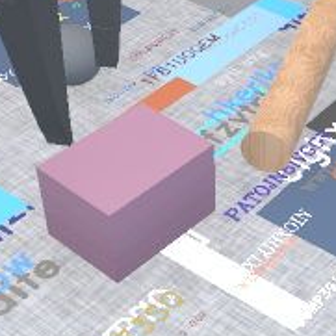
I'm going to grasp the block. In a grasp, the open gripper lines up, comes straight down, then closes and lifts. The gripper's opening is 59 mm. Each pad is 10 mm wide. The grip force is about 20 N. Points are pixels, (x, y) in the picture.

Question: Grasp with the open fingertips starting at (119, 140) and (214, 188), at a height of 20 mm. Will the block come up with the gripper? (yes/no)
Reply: yes
